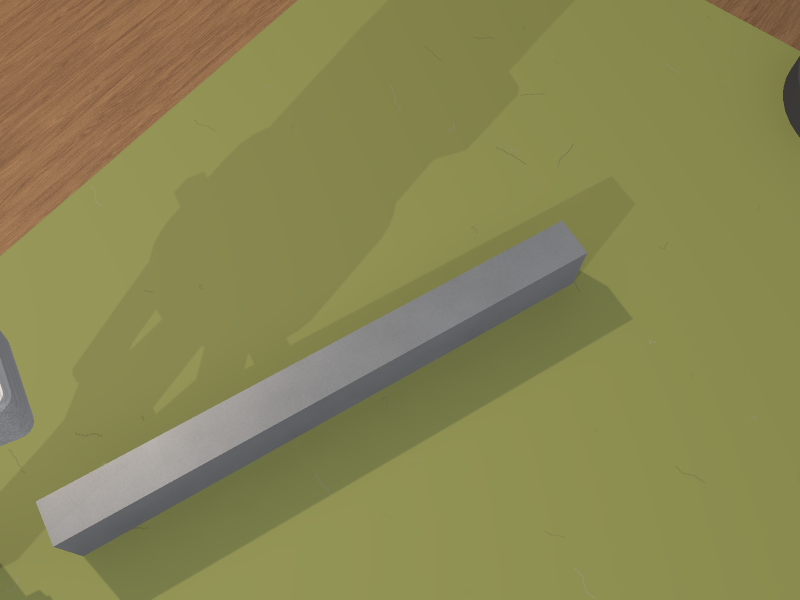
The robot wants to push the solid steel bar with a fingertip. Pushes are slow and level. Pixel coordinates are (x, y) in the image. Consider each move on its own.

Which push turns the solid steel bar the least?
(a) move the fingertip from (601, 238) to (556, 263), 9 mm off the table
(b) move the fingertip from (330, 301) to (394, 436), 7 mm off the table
(a)
